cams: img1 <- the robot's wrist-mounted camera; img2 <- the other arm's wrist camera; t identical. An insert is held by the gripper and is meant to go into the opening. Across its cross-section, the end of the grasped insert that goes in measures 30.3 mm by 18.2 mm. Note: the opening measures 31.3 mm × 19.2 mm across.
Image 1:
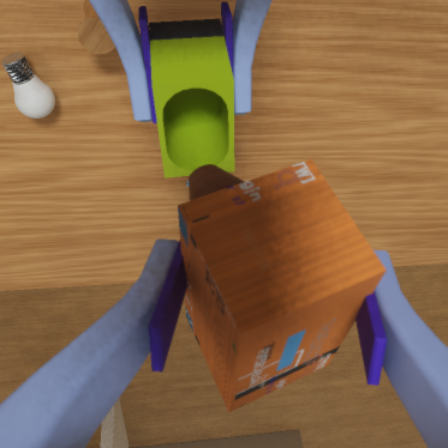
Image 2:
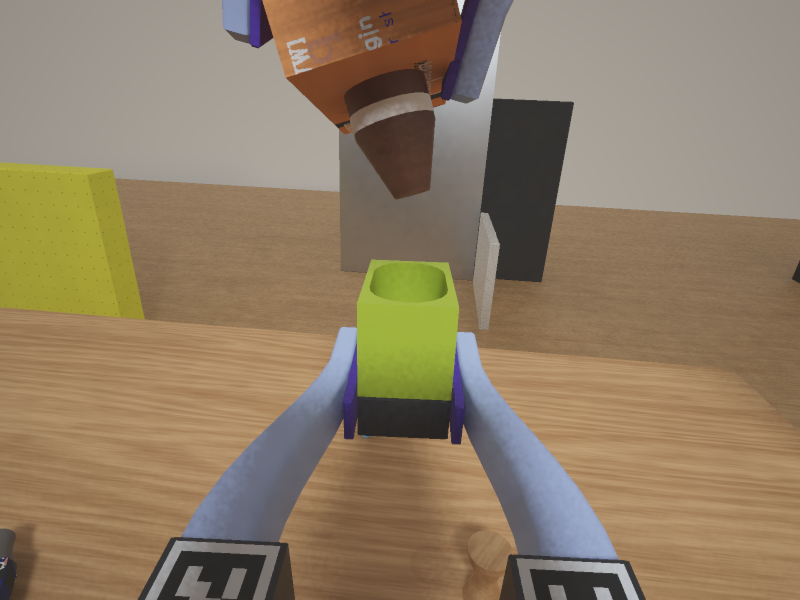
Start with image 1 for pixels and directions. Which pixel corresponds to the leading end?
(203, 181)

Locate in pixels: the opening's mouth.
(196, 132)

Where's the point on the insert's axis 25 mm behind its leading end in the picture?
(242, 254)

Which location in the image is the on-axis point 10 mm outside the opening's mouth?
(199, 153)

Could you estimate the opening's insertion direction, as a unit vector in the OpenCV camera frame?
[-0.15, -0.73, 0.67]

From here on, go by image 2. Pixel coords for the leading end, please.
(412, 194)

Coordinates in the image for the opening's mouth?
(409, 280)

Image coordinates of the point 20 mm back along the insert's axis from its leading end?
(390, 109)

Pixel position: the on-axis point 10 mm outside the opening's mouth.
(410, 242)

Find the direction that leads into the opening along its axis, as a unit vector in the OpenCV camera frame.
[-0.03, 0.93, 0.36]

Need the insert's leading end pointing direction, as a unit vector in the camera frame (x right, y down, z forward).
[0.27, 0.95, 0.17]

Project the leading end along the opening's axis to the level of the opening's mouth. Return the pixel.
(409, 280)

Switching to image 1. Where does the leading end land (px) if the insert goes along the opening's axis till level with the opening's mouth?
(196, 132)

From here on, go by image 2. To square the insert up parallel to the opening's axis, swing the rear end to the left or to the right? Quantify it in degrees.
18 deg right

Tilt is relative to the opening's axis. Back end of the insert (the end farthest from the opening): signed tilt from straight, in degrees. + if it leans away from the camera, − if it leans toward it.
10°

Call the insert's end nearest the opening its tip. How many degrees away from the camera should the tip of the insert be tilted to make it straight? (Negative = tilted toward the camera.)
10°

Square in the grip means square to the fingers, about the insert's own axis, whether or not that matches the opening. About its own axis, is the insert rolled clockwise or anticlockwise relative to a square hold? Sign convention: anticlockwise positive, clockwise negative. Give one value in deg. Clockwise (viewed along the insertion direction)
-5

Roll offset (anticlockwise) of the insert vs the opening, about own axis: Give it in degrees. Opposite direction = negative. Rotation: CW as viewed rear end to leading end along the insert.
0

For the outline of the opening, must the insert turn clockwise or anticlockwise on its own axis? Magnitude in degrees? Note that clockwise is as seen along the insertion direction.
0 deg

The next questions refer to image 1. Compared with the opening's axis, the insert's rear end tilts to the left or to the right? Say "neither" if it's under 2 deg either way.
right

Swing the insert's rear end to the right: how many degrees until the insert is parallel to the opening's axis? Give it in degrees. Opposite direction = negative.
-17
